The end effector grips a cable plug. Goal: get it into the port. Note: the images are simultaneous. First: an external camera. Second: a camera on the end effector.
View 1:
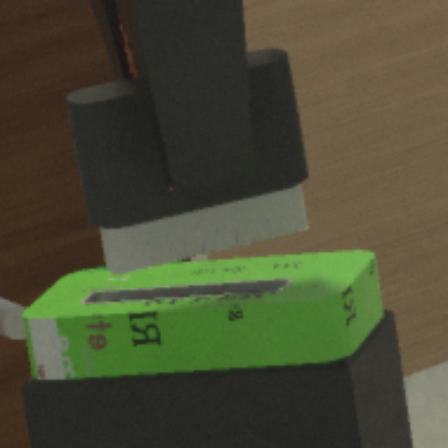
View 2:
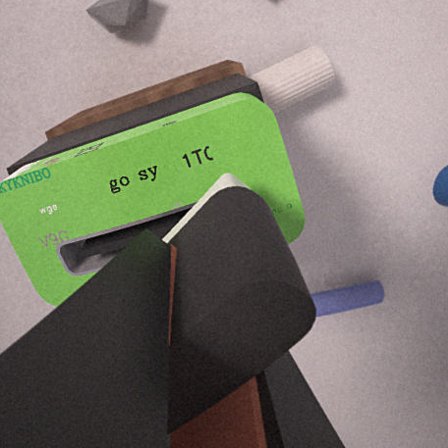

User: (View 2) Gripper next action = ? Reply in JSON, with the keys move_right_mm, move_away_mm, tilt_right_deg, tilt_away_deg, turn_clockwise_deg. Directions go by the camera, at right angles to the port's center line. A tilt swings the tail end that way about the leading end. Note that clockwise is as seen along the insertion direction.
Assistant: {"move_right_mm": -4.8, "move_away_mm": 1.9, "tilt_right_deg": -2, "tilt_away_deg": -3, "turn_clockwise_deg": 31}
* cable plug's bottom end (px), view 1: x=208, y=248
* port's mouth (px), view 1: x=186, y=291
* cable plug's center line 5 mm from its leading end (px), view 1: x=203, y=219
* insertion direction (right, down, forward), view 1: [0.11, 0.96, 0.25]
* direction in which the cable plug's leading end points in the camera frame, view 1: [0.11, 0.94, 0.31]
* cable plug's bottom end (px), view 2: x=172, y=252
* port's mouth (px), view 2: x=145, y=238
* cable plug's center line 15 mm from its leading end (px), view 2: x=171, y=309
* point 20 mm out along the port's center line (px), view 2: x=132, y=300
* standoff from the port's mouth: 7.3 mm
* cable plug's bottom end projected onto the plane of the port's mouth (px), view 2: x=173, y=233
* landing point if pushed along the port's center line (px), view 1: x=215, y=290

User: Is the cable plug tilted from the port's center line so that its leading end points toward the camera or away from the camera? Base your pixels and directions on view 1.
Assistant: away

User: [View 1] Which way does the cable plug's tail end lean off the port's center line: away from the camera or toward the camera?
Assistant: toward
